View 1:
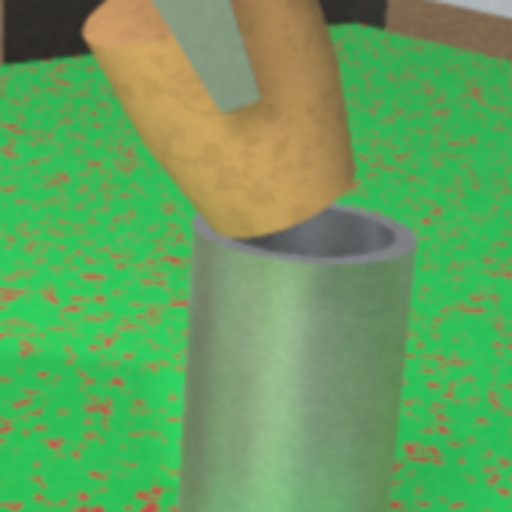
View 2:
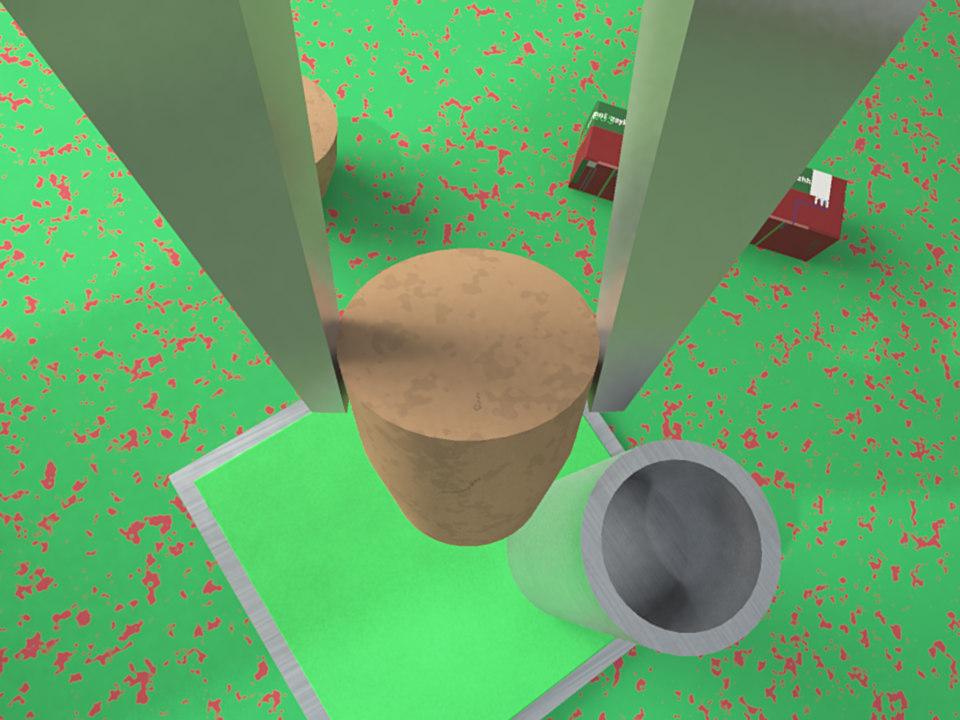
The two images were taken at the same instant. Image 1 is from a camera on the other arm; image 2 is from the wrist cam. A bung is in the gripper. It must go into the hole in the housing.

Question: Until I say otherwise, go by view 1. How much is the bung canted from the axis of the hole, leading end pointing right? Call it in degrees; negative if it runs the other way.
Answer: 25
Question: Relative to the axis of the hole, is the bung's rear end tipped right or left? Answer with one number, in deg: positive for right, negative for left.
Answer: -25
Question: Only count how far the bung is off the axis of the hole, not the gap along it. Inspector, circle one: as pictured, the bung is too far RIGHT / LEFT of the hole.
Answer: Left
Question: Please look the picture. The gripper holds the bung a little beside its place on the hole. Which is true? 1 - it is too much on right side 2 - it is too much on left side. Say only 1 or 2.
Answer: 2
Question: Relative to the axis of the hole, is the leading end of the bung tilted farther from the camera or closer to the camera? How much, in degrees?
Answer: Farther, 11°
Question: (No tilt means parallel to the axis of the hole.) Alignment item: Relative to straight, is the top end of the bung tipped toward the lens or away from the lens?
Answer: The top end is tipped 11° toward the lens.
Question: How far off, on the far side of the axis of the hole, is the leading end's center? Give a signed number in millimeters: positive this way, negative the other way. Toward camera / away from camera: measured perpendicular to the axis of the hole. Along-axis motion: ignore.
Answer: -38.6
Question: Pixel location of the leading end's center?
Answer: (282, 194)
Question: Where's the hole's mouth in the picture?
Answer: (306, 229)
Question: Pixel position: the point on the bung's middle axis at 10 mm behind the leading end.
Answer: (253, 129)
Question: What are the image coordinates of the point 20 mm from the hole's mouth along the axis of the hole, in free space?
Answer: (315, 103)
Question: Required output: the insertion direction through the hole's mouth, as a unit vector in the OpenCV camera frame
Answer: [-0.12, 0.92, 0.36]
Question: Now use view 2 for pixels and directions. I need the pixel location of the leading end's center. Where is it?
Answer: (468, 479)
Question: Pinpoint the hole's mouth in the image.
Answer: (682, 543)
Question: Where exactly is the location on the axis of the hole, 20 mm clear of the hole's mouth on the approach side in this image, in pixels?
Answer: (740, 541)
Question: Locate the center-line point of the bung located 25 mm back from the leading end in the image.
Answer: (468, 362)
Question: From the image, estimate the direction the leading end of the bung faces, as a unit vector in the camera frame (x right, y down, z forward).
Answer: [-0.01, 0.66, 0.75]
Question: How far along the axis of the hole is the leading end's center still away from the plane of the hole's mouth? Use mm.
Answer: 15.8 mm
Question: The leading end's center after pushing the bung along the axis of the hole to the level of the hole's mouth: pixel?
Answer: (456, 489)
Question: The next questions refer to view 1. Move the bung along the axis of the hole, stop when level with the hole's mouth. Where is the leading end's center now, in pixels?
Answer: (274, 306)
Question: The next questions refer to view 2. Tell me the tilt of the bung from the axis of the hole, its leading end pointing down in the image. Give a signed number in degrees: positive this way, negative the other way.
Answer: 27
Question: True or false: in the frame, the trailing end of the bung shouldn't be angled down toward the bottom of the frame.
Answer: False
